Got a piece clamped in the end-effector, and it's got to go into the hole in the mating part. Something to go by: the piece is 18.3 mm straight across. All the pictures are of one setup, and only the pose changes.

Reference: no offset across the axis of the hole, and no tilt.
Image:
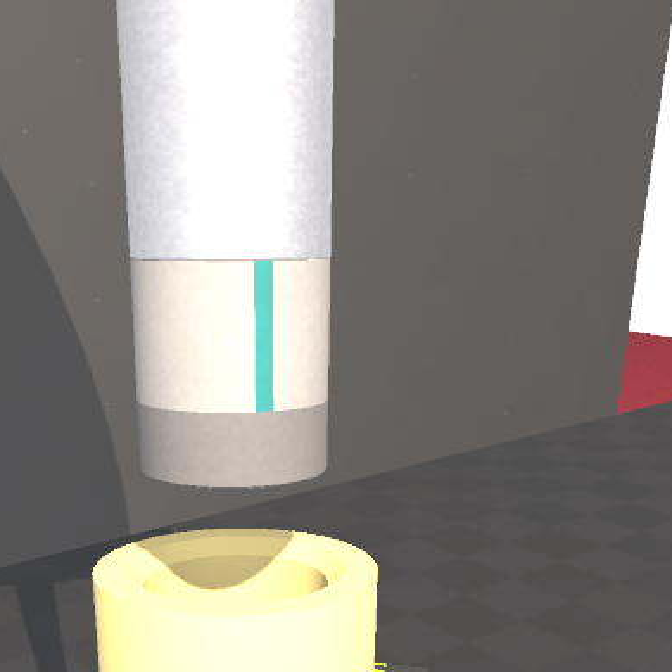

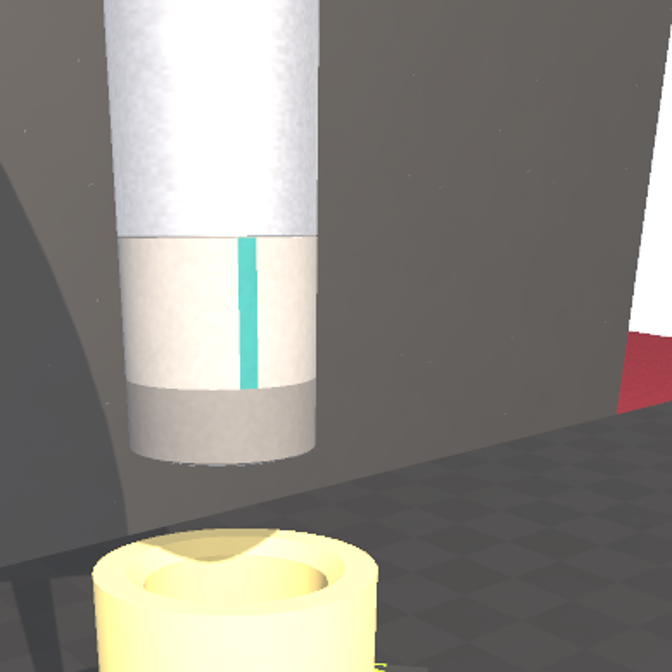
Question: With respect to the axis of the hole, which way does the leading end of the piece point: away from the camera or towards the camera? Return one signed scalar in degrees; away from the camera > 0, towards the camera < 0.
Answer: 0
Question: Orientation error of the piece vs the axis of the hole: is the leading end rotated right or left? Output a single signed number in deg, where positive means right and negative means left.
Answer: 0

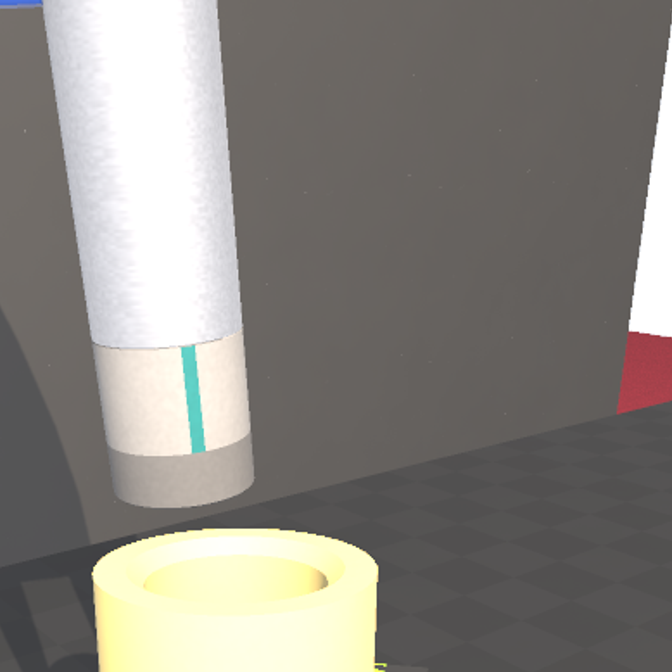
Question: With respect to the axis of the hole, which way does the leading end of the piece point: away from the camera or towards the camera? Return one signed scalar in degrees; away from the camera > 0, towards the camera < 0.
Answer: 6
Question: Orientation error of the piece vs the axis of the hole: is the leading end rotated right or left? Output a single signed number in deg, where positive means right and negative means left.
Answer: 4

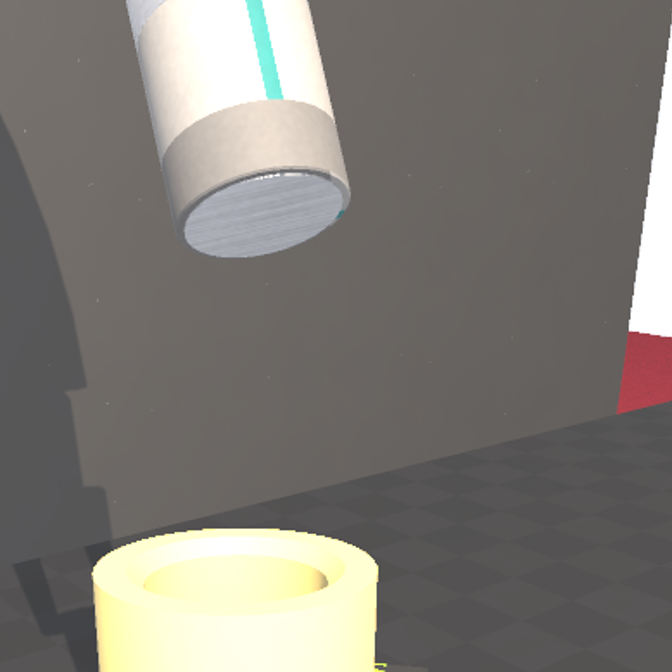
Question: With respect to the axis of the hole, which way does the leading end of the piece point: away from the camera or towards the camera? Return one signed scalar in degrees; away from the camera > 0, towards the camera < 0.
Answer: -25
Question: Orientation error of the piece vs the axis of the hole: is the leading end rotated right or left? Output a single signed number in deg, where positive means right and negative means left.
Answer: 11

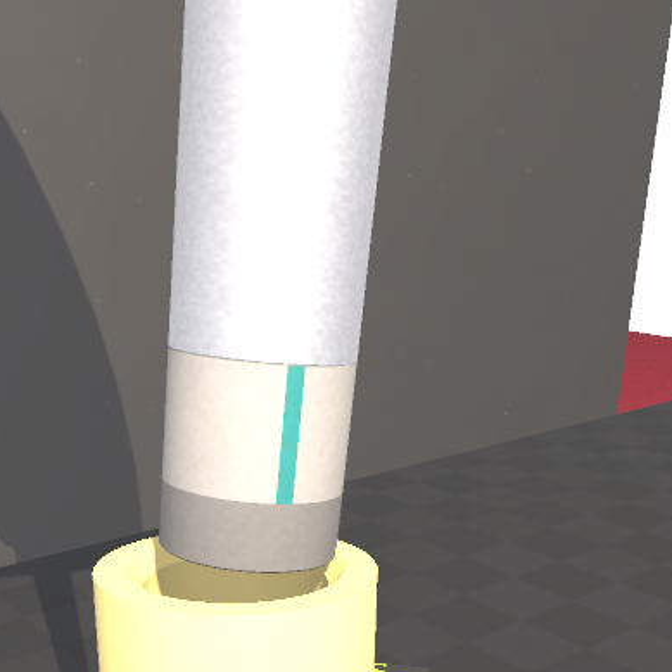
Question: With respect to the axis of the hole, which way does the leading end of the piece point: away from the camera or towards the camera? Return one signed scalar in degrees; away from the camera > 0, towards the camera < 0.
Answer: -1
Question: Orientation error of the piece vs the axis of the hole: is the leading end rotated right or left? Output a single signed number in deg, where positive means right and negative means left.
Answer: -5

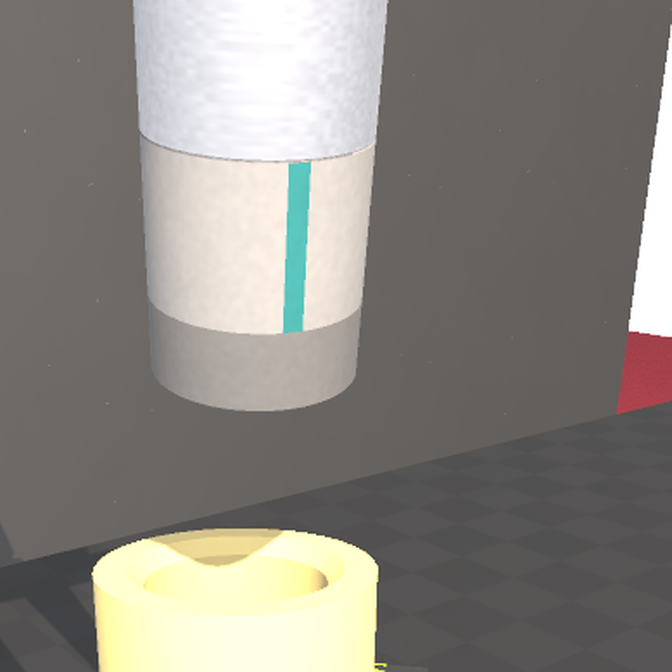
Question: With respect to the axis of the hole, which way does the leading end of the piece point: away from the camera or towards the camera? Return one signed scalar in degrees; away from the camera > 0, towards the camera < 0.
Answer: 18
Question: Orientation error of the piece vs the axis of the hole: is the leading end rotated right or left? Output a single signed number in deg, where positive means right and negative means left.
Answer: -1
